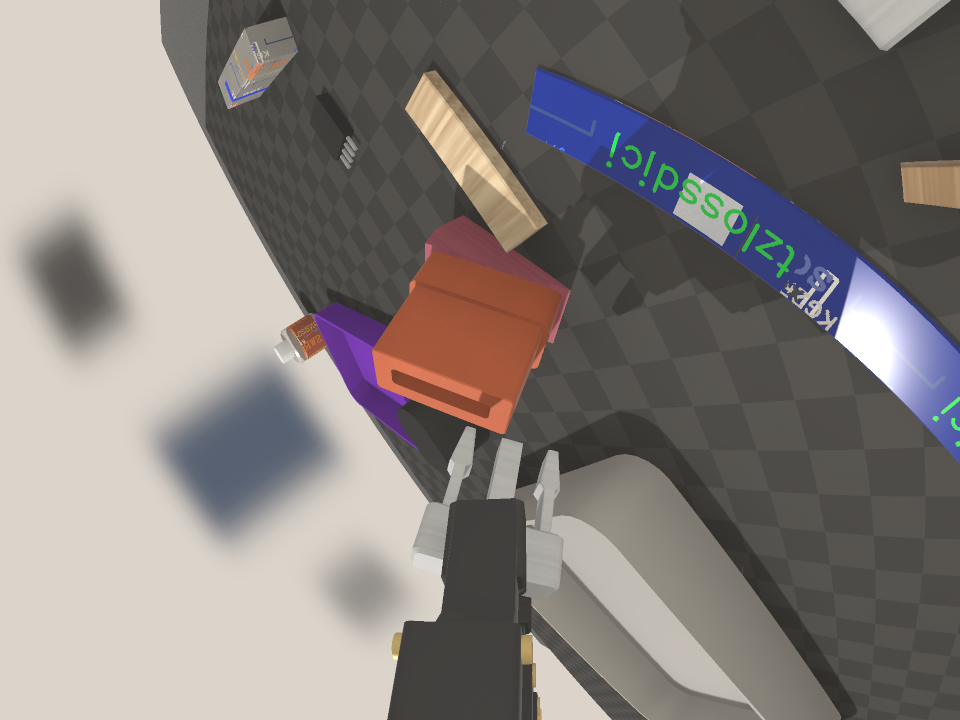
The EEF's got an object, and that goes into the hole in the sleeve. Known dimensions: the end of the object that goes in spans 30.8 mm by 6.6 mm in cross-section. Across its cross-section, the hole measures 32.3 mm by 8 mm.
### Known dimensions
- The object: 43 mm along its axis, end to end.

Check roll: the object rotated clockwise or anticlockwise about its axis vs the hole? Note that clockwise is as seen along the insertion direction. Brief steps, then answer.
Across its leading end, its midline runs from (463, 433) to (555, 459)
Matched to the hole, that would run from (463, 435) to (555, 457)
So it's rolled about 3° clockwise
Answer: clockwise
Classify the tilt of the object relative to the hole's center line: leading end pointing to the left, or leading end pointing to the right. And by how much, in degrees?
6 deg left
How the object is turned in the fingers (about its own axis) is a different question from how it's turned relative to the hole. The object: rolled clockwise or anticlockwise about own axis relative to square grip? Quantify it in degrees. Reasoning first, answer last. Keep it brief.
Across its leading end, its midline runs from (463, 433) to (555, 459)
Square in the fingers, that would run from (463, 444) to (557, 448)
So it's rolled about 20° clockwise
Answer: 20 deg clockwise
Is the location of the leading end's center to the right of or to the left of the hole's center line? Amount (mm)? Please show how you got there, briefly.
Leading end at (509, 446), hole at (439, 394)
Gap along the axis ≈ 7.0 mm
Pushed straight in, it lands at (517, 427)
Its miss has a component of 85.2 px to the right
Scale that way ≈ 3.36 px/mm
Offset = 85.2 / 3.36 = 25.4 mm
Answer: 25.4 mm right
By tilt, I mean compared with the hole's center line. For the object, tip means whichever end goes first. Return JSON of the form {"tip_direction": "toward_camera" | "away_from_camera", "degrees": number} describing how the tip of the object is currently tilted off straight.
{"tip_direction": "away_from_camera", "degrees": 18}
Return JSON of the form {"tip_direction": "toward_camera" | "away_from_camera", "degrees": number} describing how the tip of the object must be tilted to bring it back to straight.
{"tip_direction": "toward_camera", "degrees": 18}
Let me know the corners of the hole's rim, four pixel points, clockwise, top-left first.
(390, 368), (490, 406), (488, 419), (392, 382)
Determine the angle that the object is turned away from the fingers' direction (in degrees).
7
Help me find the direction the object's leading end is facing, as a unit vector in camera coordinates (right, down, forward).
[0.18, -0.57, 0.80]
